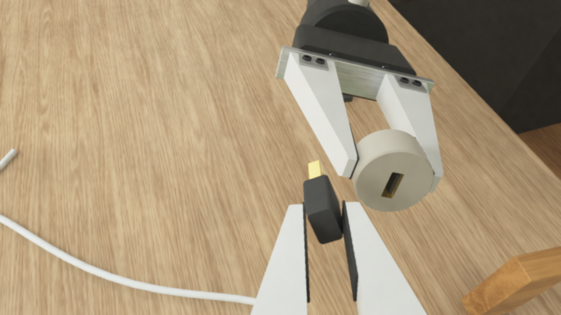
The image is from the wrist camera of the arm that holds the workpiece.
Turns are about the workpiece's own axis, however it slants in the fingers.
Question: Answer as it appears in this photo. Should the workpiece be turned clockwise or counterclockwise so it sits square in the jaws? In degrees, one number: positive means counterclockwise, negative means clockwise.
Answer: -18.6
